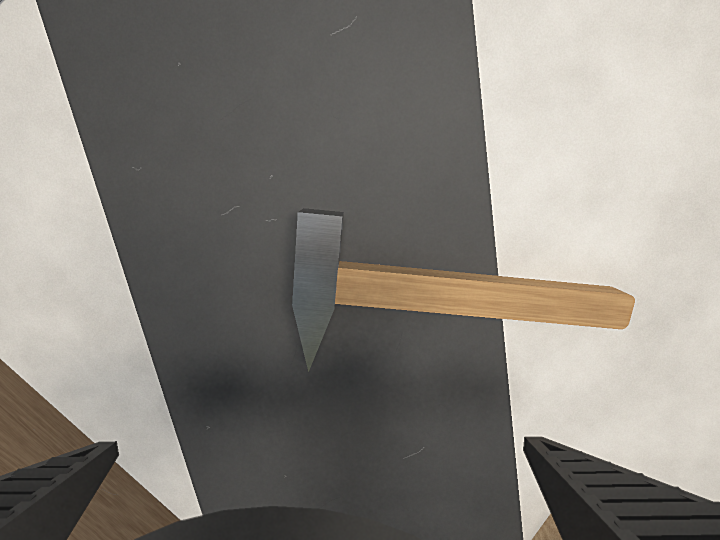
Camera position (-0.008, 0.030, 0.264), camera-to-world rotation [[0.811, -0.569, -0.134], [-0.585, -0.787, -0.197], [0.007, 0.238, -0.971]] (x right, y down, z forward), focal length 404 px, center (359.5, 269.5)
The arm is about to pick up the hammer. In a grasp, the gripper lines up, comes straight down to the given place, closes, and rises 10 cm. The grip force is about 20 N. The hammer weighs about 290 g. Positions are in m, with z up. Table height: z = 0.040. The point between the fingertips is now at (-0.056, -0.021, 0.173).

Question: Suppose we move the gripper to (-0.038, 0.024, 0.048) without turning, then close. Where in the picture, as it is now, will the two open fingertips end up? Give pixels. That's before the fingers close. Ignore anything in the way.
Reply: (218, 214) and (416, 213)

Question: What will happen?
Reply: It's held firmly, and lifts cleanly.

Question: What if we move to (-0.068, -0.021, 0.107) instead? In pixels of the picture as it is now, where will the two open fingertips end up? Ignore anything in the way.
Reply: (186, 358) and (435, 355)
